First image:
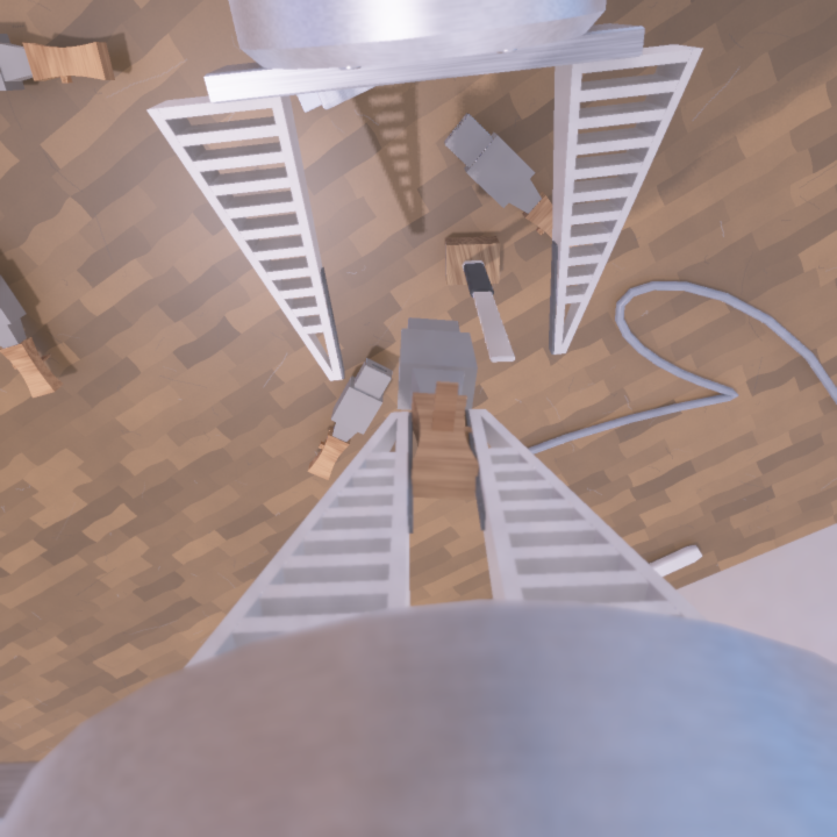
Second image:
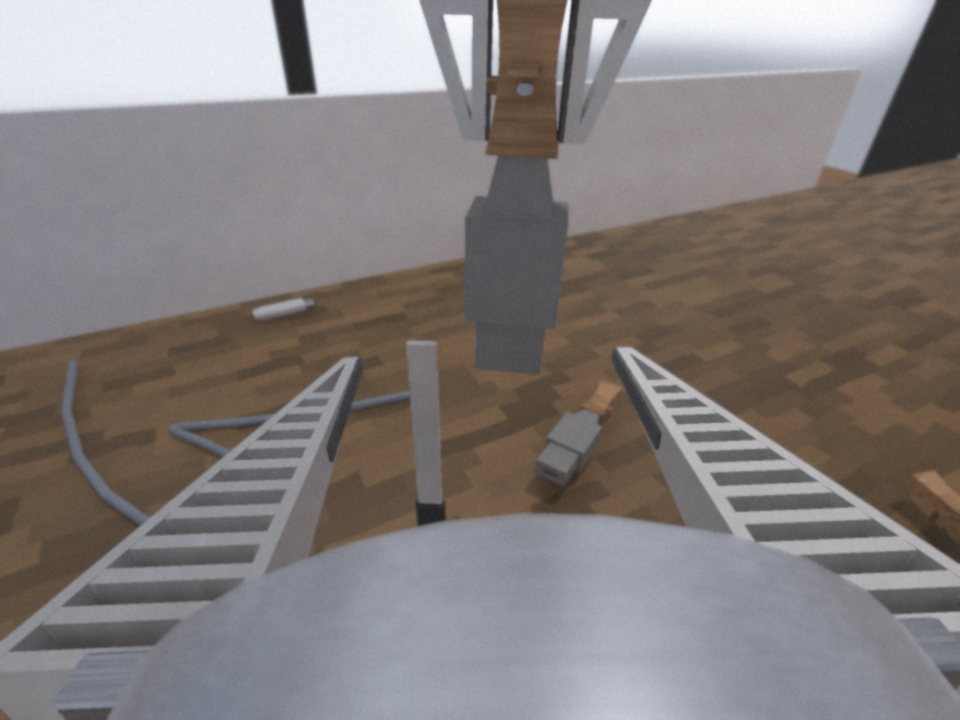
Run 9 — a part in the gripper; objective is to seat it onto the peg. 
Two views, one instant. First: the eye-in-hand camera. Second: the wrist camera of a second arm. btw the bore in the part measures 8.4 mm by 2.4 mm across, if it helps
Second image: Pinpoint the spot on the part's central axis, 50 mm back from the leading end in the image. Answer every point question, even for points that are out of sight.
(524, 130)

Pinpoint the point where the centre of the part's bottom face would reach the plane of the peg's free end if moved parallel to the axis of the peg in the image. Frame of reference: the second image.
(508, 371)

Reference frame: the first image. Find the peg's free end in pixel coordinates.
(502, 359)

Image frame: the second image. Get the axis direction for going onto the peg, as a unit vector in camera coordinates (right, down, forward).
[-0.02, 0.81, 0.58]

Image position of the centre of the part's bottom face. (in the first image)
(432, 332)

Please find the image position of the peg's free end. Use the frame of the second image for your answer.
(421, 341)

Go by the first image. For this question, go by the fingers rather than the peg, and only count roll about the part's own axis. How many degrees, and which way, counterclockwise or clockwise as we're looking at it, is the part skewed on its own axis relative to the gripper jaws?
6 degrees clockwise

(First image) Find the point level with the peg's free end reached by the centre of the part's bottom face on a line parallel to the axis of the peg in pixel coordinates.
(431, 329)

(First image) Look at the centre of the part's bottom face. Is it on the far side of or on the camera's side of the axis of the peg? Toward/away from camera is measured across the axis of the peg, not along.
Camera's side

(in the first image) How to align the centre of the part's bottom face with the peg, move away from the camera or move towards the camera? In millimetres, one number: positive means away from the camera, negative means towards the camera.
15.1

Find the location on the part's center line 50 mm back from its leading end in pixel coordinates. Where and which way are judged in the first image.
(439, 417)

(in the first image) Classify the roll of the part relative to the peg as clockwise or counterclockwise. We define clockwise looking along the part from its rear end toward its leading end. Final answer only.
Clockwise

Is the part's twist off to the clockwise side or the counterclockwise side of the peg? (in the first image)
clockwise

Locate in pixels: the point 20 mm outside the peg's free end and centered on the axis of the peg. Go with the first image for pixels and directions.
(512, 389)

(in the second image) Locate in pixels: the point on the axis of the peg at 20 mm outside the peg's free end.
(417, 270)

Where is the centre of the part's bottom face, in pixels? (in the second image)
(508, 361)

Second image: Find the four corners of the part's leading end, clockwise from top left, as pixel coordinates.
(480, 347), (541, 353), (539, 376), (474, 369)

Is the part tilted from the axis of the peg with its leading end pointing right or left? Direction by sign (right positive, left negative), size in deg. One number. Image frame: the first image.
0
